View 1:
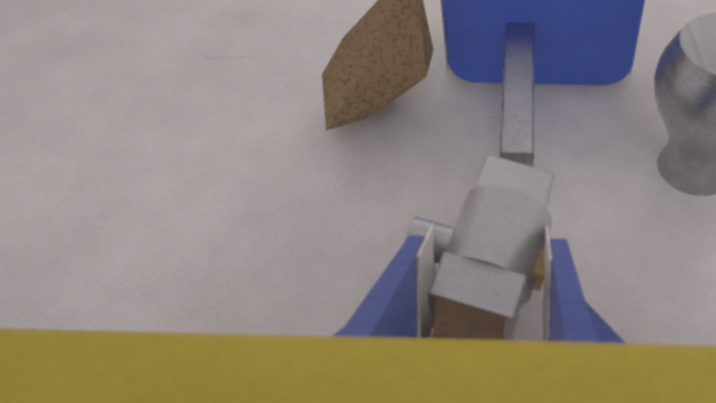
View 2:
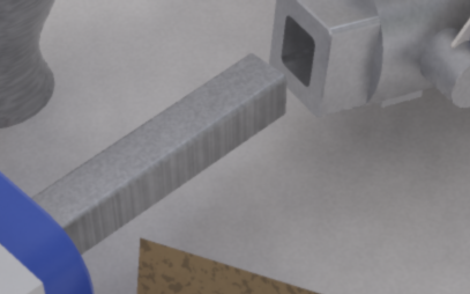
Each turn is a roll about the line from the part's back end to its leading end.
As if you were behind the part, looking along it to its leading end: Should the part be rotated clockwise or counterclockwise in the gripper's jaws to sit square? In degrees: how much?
3.1 degrees counterclockwise

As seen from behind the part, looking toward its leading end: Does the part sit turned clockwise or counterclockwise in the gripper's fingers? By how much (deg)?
3.1 degrees clockwise
